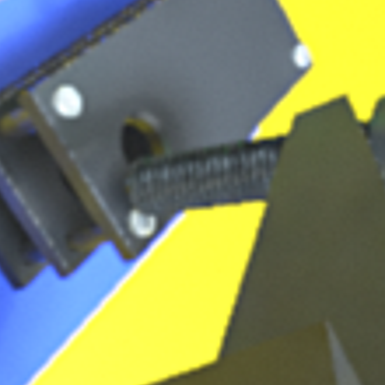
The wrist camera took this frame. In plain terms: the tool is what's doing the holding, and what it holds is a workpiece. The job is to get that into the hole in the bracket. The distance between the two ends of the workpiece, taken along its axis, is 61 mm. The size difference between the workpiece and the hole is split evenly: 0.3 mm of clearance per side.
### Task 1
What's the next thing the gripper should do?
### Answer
Swing the workpiece's tail end 7° toward the top of the picture and 4° to the near side, pivoting on its tip. Shift the workpiece 7.8 mm toward the top of the picture and 9.4 mm to the far side. Then guide it straight in.
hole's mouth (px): [146, 145]
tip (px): [145, 187]
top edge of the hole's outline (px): [136, 117]
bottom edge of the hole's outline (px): [156, 174]
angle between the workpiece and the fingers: 65°
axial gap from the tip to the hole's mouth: 4.8 mm
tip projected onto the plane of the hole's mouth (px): [128, 192]
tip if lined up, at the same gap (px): [162, 139]
